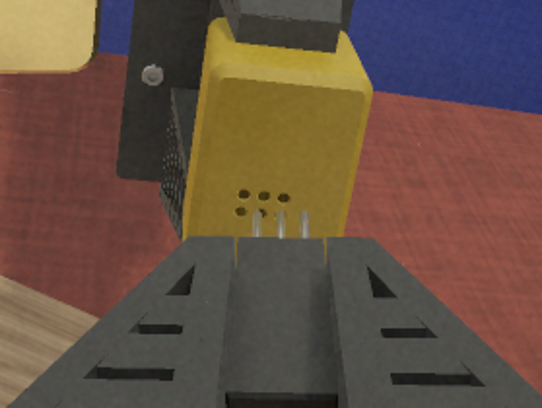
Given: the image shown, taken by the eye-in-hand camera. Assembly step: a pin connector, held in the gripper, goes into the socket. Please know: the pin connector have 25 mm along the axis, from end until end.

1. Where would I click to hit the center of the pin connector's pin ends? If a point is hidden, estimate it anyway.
(280, 224)

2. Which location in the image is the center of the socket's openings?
(262, 205)

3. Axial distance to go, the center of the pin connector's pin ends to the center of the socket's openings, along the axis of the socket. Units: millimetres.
10.4 mm

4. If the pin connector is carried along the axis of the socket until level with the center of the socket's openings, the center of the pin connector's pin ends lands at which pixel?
(271, 169)

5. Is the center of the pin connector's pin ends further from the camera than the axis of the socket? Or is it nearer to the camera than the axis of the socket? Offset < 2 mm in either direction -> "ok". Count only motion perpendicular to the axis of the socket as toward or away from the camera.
Nearer

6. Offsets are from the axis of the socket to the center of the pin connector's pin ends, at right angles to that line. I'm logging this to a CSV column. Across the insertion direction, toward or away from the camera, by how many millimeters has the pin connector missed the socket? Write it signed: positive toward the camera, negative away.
5.0

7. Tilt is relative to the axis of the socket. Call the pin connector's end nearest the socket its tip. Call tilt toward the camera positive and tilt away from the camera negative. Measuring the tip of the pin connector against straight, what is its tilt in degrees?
-3°

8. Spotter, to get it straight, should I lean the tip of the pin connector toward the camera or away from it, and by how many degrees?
Toward the camera, 3°

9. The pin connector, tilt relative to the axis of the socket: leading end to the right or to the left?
Right

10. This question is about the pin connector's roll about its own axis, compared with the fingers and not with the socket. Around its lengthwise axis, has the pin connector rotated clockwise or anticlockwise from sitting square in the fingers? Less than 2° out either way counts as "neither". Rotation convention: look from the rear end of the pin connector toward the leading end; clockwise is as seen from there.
neither

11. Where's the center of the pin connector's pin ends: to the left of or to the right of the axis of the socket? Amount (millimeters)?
1.8 mm right

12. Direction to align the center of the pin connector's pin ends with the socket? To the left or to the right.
Left

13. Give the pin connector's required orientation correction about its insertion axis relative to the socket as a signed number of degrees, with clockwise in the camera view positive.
9°
